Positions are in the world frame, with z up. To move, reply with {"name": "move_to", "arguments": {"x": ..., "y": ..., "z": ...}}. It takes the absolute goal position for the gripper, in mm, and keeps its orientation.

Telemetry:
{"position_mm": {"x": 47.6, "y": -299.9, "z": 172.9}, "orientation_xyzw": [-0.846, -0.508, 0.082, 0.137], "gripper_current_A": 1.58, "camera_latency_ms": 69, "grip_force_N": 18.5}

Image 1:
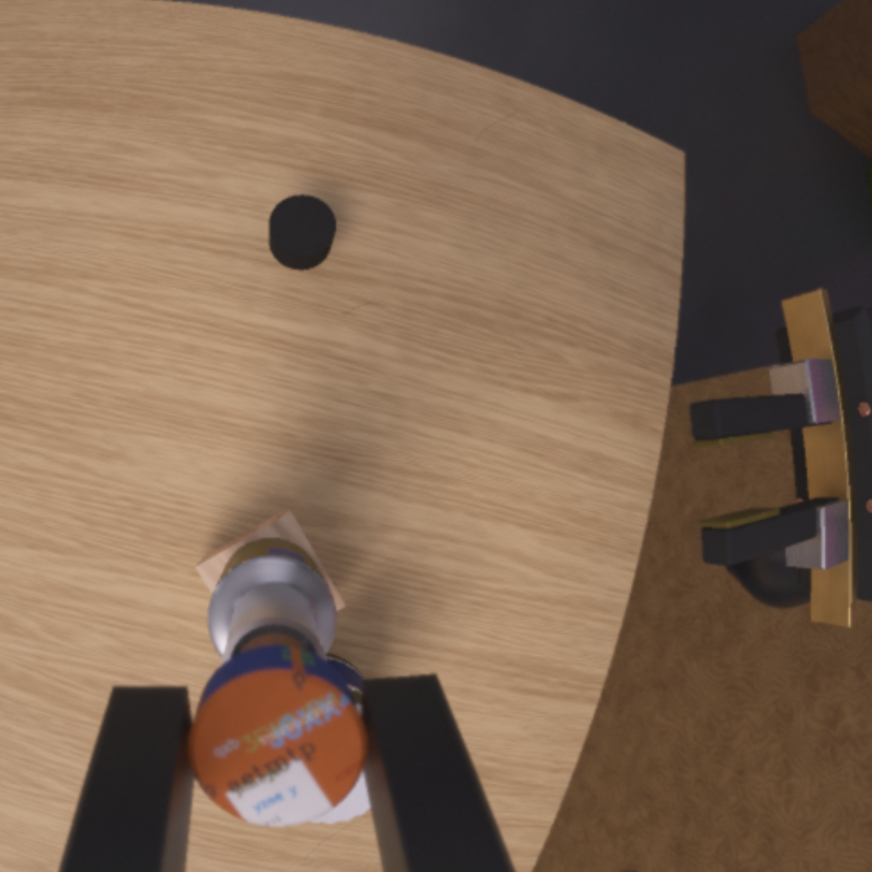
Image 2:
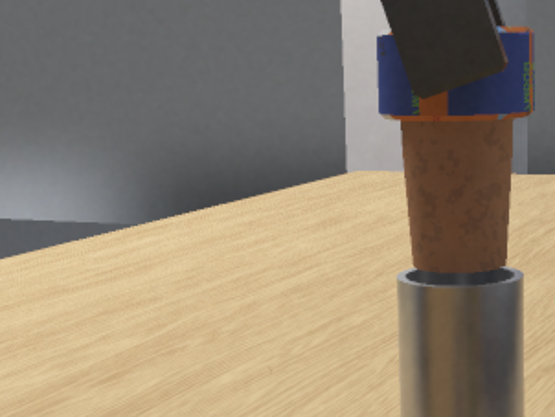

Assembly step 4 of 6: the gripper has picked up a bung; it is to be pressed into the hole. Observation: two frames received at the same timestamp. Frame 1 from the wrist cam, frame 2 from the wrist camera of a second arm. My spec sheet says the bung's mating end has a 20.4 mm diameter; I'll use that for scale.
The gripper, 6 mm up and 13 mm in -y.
{"name": "move_to", "arguments": {"x": 47.6, "y": -312.9, "z": 178.9}}
